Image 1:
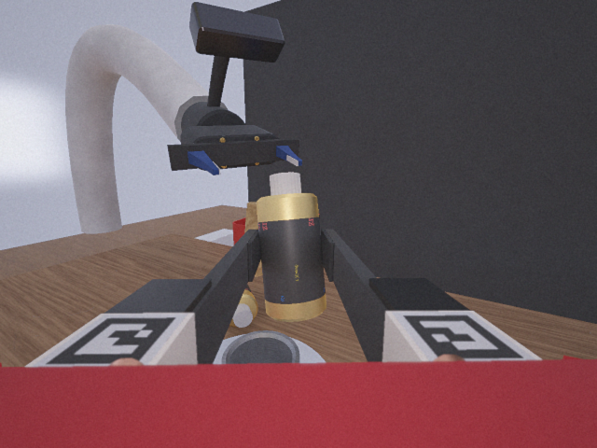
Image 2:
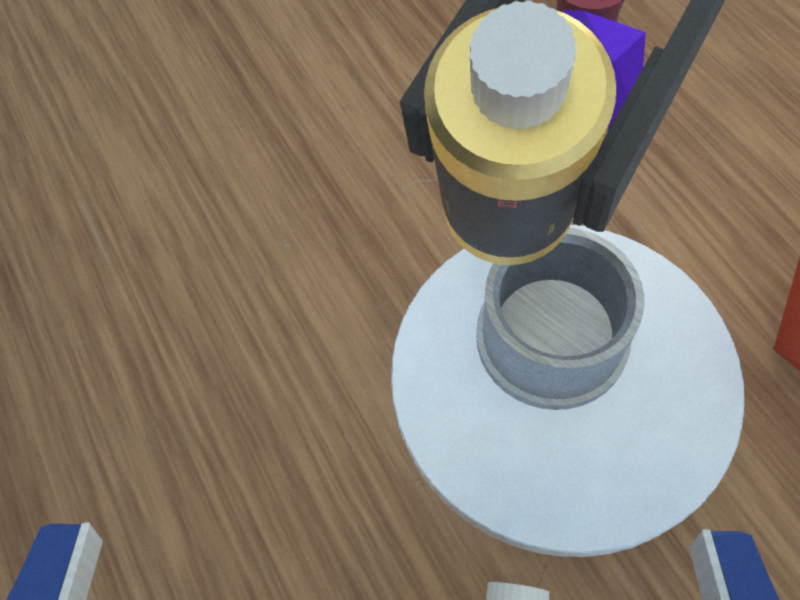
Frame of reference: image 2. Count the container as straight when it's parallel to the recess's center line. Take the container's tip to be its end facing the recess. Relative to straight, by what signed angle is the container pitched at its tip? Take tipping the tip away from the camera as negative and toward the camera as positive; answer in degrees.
-14°
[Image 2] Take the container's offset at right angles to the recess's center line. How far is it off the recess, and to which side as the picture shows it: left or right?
19.5 mm to the left
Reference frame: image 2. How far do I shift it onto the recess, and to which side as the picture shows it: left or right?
19.5 mm to the right
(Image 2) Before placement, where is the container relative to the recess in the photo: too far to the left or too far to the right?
It's too far to the left.
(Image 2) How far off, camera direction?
7.9 mm too far from the camera.
